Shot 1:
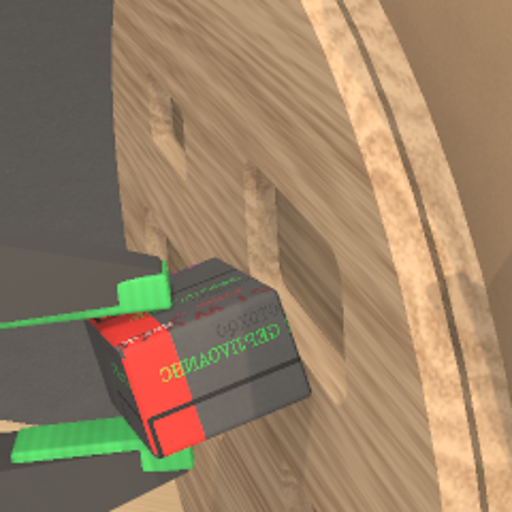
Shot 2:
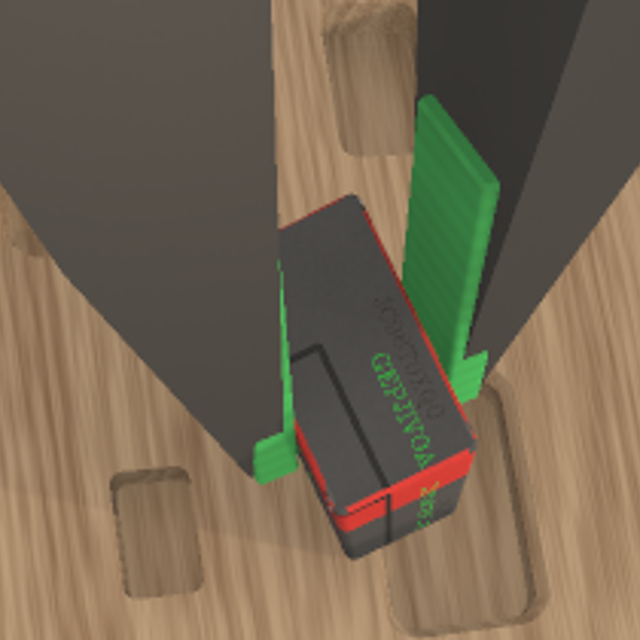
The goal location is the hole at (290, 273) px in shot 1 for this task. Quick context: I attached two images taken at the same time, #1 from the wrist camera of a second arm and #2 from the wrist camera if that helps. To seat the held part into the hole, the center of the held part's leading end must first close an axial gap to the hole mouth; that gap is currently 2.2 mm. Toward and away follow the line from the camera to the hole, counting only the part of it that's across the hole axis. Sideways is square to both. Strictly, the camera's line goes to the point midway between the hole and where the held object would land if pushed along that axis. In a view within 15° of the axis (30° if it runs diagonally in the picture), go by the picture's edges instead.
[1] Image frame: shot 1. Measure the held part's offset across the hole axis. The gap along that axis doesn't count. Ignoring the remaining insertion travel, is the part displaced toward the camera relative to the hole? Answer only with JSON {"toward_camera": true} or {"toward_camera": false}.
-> {"toward_camera": false}

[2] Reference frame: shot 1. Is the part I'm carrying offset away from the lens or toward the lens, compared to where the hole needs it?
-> It's offset away from the lens.

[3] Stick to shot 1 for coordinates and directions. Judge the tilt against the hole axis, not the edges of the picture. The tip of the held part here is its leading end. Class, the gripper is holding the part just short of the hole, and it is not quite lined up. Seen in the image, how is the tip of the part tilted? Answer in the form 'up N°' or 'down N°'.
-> up 11°

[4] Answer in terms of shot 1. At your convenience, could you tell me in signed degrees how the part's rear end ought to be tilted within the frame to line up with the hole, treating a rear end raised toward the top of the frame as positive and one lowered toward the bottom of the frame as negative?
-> +11°

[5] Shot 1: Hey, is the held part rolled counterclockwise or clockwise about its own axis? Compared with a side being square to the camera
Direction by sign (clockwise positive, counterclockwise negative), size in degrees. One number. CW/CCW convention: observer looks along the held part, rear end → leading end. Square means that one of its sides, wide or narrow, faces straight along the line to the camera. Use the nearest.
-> 17

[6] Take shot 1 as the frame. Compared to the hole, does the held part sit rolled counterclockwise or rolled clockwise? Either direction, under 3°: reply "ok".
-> counterclockwise

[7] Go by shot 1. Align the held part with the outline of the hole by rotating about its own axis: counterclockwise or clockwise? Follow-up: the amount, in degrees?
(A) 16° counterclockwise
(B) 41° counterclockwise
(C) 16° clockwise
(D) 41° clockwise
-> C
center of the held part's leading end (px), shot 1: (261, 320)
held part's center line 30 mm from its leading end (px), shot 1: (132, 372)
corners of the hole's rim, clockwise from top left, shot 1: (245, 162), (336, 259), (342, 404), (252, 285)
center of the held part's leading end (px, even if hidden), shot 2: (356, 438)
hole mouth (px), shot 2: (450, 498)
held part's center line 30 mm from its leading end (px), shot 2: (348, 364)
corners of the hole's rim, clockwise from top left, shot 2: (357, 386), (501, 373), (543, 611), (397, 631)
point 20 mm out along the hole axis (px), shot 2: (481, 455)
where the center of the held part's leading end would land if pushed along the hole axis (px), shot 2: (355, 443)
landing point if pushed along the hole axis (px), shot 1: (271, 318)
